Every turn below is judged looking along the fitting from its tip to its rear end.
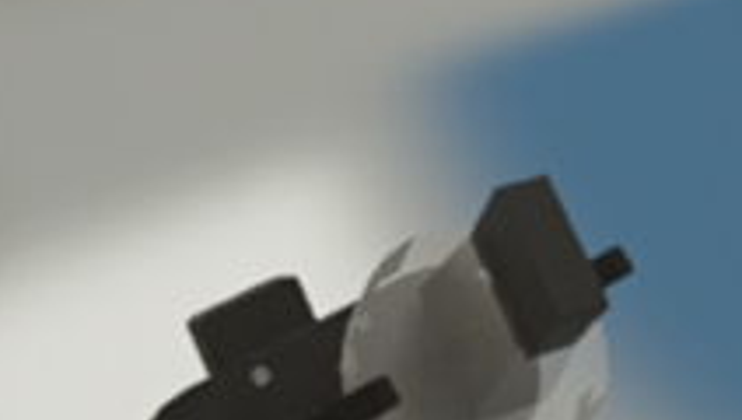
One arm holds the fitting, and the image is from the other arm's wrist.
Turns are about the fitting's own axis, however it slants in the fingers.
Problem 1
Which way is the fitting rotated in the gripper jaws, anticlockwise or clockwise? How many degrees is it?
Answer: Clockwise, 11 degrees

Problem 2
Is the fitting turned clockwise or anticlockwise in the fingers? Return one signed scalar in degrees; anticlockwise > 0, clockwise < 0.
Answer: -11
